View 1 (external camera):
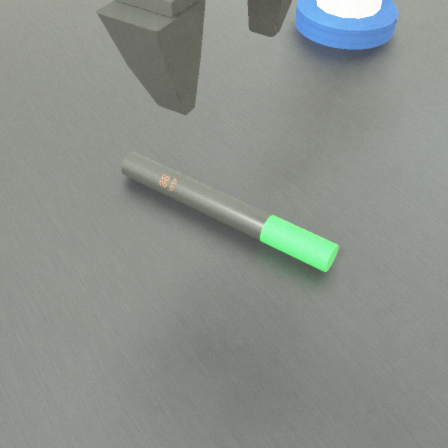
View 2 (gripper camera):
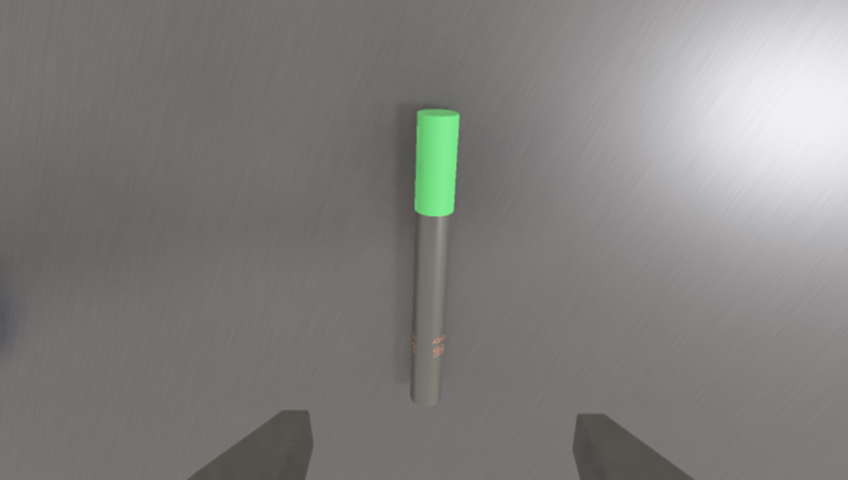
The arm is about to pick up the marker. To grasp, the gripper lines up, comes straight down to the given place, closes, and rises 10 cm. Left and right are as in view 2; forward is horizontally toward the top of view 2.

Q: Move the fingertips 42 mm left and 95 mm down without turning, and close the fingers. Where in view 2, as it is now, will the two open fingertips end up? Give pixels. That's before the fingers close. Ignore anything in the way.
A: (269, 269) and (428, 269)

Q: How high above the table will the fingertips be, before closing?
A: 7 mm

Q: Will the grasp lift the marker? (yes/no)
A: no
